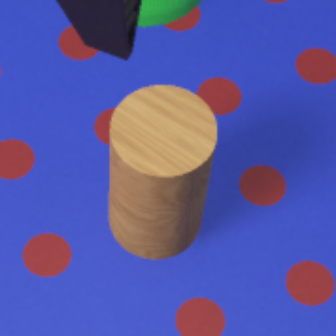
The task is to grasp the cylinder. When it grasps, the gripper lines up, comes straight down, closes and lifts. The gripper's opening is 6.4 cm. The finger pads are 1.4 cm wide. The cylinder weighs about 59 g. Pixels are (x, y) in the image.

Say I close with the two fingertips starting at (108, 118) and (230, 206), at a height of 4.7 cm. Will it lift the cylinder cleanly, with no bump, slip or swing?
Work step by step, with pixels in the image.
Way in: clear.
The fingers overlap it by 2.6 cm from their tips.
Width at the pads: 4.0 cm
Once gripped, the pads press on it head-on.
Weight: about 59 g
Center of mass: (159, 176), 0.3 cm horizontally from the middle of where it's gripped
The pads can hold that.
Answer: Yes.
